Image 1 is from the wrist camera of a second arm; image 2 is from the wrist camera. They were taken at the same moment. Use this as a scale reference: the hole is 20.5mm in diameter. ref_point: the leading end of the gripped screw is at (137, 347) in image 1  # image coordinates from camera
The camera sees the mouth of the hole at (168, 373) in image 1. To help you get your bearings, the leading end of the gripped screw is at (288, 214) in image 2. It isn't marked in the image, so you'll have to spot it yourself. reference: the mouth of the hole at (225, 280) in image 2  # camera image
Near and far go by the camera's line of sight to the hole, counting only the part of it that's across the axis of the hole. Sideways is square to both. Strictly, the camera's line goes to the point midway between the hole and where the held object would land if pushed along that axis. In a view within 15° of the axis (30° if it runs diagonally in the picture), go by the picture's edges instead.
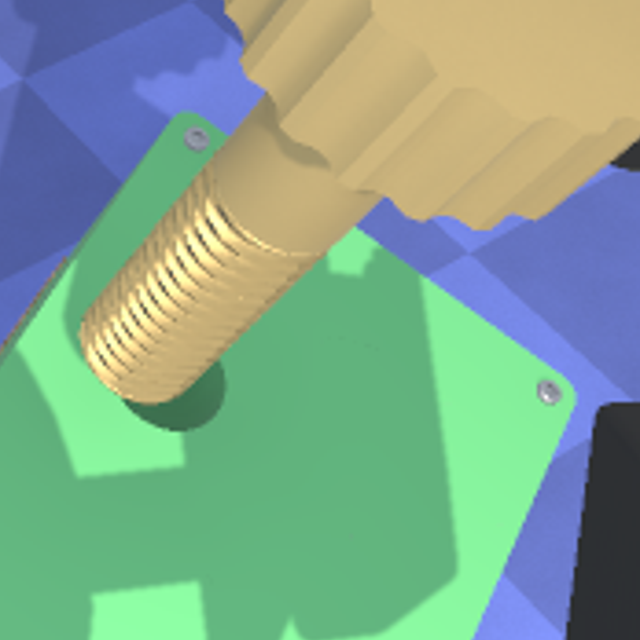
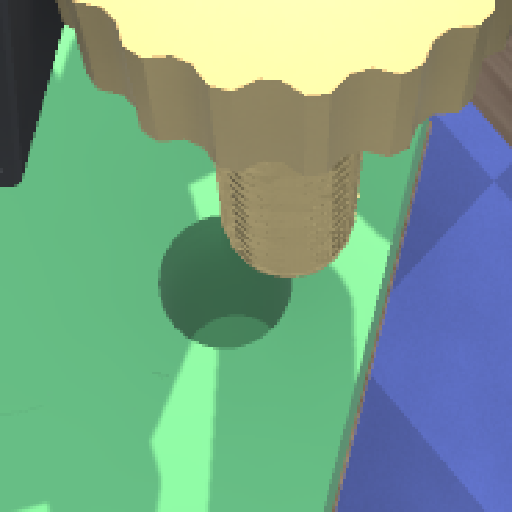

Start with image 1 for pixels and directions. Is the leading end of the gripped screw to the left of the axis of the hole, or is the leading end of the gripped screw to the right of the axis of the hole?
left

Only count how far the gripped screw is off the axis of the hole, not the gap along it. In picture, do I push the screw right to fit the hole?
Yes

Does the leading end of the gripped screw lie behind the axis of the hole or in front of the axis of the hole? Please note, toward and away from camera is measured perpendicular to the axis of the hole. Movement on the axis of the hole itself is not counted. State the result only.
in front

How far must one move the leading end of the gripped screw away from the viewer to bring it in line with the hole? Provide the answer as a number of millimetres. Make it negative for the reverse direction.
9.6
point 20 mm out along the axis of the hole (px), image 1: (222, 318)
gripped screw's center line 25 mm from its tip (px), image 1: (208, 271)
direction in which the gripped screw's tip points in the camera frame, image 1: [-0.32, 0.39, 0.87]
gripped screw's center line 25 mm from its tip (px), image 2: (287, 151)
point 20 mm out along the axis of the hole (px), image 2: (219, 237)
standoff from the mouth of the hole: 12.8 mm
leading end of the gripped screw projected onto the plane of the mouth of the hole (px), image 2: (288, 242)
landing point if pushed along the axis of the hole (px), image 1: (106, 382)

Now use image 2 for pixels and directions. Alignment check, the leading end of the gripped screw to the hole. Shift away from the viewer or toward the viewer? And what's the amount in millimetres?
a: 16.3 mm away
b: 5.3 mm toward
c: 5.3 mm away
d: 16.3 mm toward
b

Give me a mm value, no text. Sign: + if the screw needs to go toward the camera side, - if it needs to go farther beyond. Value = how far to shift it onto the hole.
5.3
